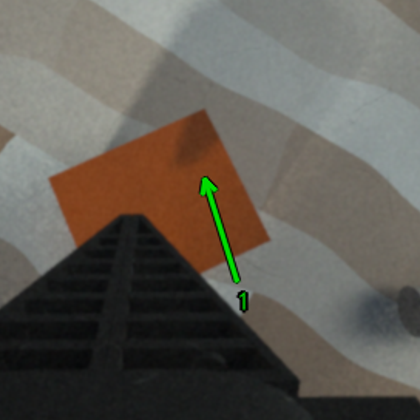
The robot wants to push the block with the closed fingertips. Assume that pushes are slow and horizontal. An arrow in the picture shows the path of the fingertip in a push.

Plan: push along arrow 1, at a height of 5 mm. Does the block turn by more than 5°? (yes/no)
yes

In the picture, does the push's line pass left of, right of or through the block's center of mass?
Right of it

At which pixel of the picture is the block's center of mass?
(158, 214)

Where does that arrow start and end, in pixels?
From (236, 280) to (204, 179)
